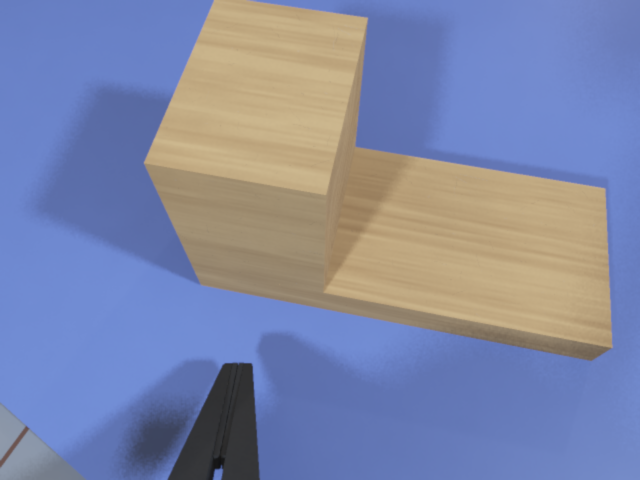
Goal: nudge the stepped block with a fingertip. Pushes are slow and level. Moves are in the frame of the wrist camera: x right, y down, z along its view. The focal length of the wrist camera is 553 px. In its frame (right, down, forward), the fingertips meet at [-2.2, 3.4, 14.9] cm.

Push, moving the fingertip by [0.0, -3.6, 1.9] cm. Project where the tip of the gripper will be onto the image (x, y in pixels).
[247, 236]

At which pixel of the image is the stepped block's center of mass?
[335, 192]

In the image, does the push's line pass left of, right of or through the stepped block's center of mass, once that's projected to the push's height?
Left of it

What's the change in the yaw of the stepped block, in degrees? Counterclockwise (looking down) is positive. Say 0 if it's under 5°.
-11

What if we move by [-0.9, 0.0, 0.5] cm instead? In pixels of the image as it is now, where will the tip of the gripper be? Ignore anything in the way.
[208, 363]
